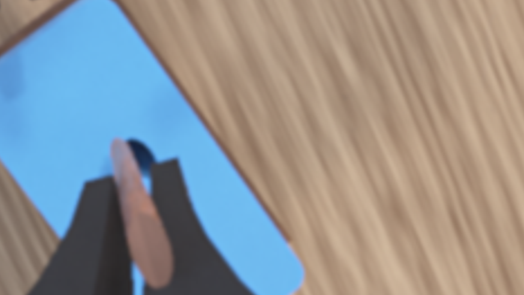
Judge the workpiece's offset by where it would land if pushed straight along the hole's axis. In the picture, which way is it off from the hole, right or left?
left
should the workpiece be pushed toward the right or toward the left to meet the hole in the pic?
toward the right
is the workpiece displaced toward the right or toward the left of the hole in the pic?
toward the left
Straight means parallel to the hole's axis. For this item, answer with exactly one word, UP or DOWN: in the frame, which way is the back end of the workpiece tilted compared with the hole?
UP
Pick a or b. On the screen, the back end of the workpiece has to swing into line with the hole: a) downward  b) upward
a
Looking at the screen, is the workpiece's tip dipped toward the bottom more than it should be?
Yes
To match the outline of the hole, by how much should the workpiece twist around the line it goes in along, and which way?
Anticlockwise, 20°.
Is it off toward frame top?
Yes
